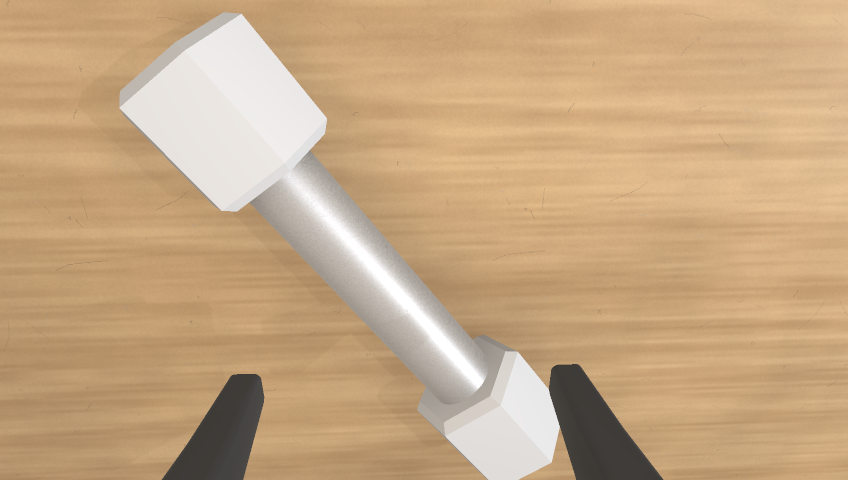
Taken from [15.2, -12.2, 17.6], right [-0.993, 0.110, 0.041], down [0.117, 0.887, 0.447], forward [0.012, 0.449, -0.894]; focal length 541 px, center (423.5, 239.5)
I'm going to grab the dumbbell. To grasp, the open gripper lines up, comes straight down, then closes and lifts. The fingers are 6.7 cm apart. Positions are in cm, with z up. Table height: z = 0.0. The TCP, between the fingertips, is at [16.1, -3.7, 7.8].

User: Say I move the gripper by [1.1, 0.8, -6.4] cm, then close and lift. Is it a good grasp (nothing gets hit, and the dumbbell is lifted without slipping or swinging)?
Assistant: No.

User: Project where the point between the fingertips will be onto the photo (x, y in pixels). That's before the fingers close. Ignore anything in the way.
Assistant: [375, 278]

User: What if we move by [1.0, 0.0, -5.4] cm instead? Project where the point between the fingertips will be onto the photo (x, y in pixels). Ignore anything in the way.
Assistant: [374, 272]

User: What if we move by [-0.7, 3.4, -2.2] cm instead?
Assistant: [443, 419]

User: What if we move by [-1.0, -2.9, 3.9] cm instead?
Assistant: [454, 404]

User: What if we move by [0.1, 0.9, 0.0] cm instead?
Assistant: [408, 413]

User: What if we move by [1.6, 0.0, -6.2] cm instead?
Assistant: [357, 262]

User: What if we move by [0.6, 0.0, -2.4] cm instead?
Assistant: [384, 325]

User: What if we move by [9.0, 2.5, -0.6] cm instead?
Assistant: [84, 478]
